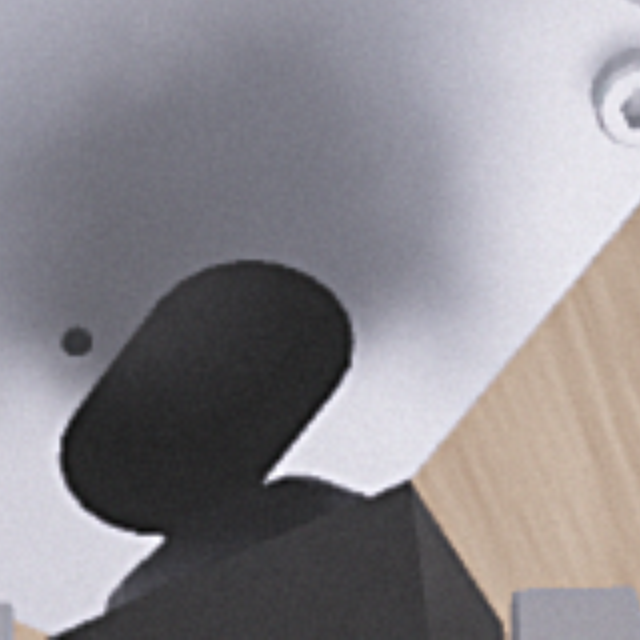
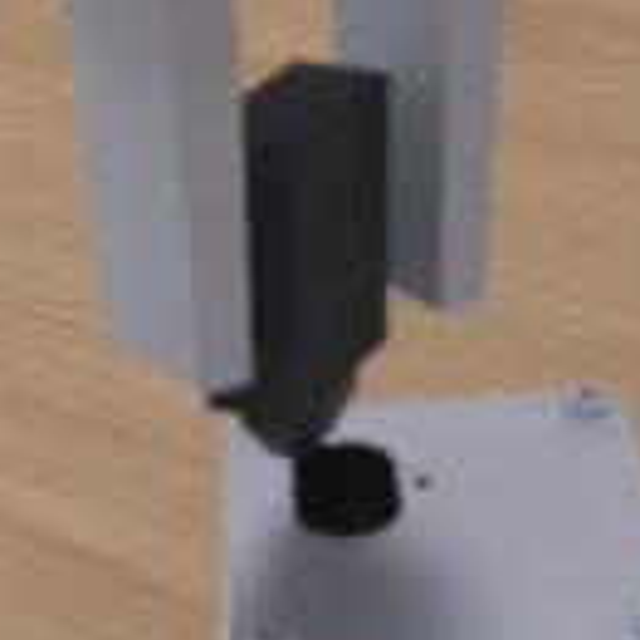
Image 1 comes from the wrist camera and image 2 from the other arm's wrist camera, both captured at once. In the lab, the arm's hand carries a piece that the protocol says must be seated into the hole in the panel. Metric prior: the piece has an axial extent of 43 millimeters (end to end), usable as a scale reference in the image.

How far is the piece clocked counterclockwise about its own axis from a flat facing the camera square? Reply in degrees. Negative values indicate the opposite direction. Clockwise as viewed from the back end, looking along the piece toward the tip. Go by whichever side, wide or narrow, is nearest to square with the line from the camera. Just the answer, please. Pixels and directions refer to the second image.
-27

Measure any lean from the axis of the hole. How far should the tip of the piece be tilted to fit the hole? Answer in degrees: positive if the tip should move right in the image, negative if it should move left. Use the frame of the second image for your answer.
+2°

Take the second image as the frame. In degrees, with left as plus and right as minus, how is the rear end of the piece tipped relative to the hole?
-2°

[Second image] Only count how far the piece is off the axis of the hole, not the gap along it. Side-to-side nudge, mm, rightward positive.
5.2 mm

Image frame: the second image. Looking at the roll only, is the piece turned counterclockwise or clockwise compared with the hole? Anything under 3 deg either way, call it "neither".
clockwise

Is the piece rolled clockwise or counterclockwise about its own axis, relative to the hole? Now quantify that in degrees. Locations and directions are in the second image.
29 deg clockwise

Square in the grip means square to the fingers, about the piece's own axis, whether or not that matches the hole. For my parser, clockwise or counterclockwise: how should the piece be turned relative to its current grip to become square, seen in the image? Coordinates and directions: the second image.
clockwise

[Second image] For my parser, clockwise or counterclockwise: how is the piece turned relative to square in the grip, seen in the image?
counterclockwise
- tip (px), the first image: [257, 530]
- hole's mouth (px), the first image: [205, 402]
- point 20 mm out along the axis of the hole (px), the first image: [222, 635]
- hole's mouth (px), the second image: [345, 487]
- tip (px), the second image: [301, 437]
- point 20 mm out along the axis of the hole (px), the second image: [339, 344]
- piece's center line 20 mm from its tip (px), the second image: [297, 289]
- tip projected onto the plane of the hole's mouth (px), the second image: [303, 479]
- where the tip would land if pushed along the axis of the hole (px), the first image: [251, 463]
